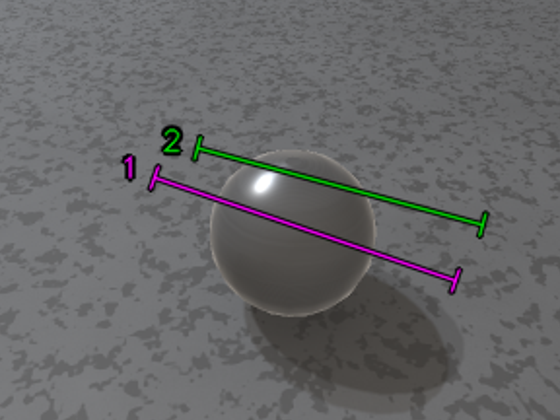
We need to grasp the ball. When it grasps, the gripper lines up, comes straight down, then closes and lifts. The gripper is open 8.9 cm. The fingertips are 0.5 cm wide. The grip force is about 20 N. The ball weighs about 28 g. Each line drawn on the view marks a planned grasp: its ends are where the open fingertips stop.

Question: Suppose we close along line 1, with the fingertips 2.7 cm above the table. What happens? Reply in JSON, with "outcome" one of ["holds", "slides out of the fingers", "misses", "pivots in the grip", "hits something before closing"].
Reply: {"outcome": "holds"}
